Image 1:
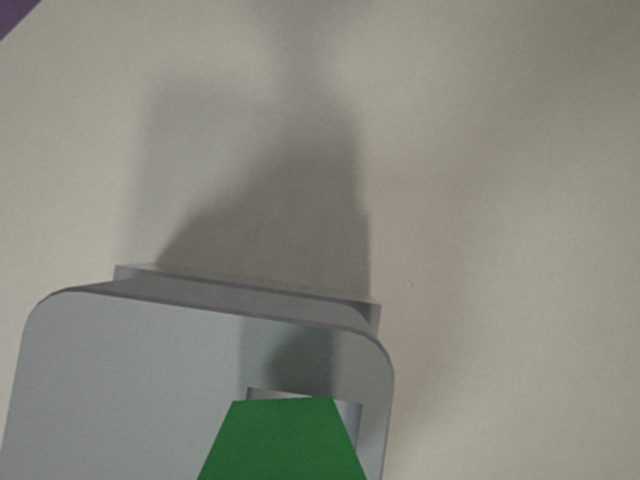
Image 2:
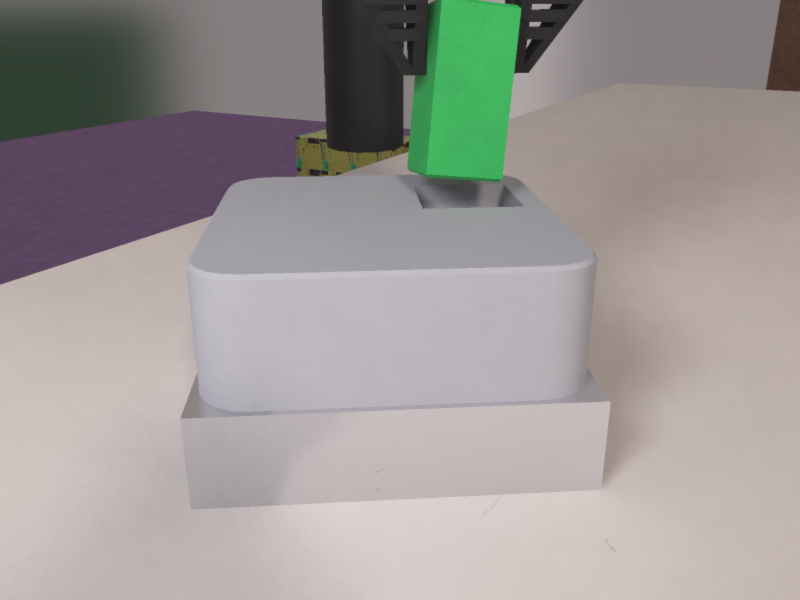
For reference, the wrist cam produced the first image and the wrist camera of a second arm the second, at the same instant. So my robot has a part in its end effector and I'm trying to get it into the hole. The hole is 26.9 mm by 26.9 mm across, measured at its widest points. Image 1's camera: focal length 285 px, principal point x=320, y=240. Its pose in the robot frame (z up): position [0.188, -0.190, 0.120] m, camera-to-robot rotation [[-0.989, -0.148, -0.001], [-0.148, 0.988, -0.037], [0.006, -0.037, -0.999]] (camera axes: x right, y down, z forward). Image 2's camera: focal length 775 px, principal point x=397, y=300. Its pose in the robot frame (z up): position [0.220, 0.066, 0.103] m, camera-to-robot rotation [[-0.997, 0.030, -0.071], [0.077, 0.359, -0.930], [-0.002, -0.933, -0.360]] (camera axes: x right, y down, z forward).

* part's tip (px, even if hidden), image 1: x=282, y=450
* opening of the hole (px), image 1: x=296, y=454
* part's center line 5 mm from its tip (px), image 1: x=282, y=464
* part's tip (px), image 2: x=452, y=176
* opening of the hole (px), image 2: x=465, y=195
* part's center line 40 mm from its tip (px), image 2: x=467, y=26
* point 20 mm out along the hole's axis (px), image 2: x=467, y=122
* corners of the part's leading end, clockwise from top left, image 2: x=410, y=171, x=474, y=175, x=497, y=182, x=428, y=177
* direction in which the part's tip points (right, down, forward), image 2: [-0.08, 0.97, 0.22]
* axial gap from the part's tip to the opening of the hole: 0.005 m
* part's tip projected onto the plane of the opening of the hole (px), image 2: x=452, y=192
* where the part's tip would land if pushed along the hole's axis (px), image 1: x=285, y=436
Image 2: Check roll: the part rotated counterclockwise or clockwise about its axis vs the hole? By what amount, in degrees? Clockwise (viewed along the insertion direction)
counterclockwise, 8 degrees
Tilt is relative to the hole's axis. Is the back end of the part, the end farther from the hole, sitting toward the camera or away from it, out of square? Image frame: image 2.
Away from it
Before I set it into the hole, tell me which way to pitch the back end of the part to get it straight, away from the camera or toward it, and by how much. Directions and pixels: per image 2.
Toward the camera by 8°
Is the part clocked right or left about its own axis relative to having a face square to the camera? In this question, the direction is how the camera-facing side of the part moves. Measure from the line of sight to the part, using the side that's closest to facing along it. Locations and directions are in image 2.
right
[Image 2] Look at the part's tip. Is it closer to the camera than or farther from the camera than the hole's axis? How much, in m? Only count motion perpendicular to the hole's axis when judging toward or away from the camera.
farther, 0.003 m
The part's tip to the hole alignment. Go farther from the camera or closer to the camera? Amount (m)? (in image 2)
closer, 0.003 m
